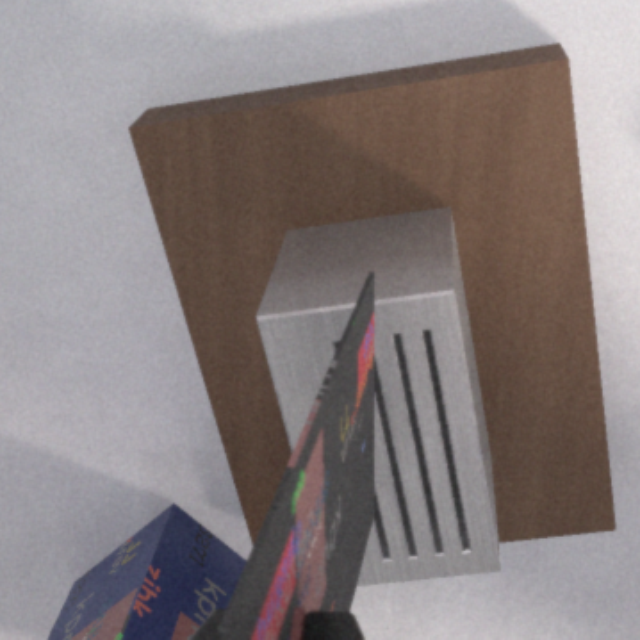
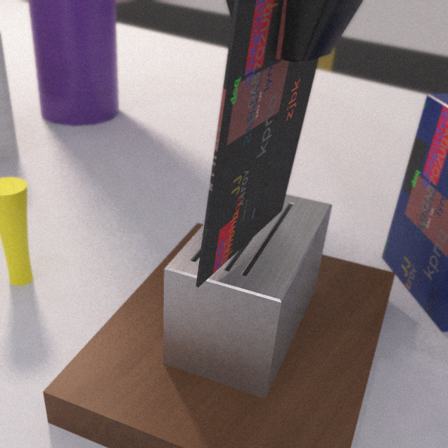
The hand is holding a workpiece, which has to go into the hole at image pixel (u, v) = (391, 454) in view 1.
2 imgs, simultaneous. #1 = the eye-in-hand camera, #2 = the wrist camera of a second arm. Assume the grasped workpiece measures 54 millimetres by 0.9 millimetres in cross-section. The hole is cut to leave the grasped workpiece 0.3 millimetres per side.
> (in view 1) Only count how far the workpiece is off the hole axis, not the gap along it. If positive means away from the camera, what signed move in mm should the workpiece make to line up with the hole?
+15 mm

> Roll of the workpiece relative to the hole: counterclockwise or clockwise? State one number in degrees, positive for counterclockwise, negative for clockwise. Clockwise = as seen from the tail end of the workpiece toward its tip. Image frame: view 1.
-10

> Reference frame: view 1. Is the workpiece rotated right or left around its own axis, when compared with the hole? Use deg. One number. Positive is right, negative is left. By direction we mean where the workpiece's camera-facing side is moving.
10

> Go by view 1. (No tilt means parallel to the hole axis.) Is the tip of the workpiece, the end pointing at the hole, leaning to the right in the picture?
Yes

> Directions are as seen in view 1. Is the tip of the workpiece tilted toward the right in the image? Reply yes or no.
yes

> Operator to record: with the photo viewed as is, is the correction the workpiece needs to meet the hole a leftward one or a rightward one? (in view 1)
Rightward

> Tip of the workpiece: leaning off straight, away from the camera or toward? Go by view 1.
Away
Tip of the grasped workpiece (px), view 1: (372, 399)
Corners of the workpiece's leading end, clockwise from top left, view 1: (369, 278), (374, 278), (374, 509), (370, 509)
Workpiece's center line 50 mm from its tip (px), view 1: (313, 585)
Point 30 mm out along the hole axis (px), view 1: (383, 564)
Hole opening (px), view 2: (254, 231)
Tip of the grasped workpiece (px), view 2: (243, 245)
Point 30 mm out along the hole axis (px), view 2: (264, 149)
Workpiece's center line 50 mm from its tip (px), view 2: (272, 97)
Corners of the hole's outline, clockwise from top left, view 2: (274, 200), (278, 201), (229, 269), (225, 268)
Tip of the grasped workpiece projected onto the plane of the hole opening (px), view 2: (242, 252)
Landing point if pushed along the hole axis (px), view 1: (373, 391)
